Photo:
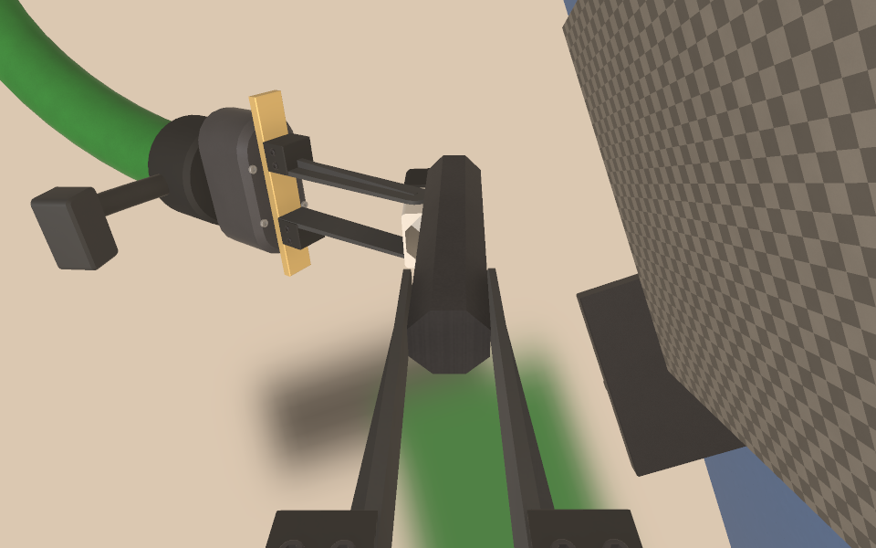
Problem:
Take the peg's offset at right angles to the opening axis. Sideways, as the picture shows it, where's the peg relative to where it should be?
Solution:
Too far right
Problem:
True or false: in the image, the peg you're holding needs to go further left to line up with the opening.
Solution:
True
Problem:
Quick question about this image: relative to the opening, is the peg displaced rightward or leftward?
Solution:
It's displaced rightward.
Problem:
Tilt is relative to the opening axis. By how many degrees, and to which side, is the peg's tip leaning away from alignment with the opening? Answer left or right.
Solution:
2 degrees, right
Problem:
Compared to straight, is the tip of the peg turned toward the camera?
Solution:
Yes
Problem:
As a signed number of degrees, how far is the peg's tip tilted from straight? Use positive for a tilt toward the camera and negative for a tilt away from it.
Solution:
+4°
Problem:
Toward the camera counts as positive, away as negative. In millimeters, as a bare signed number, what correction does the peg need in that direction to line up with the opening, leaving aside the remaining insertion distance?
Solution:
-33.3
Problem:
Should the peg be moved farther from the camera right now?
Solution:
Yes
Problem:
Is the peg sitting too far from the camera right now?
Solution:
No
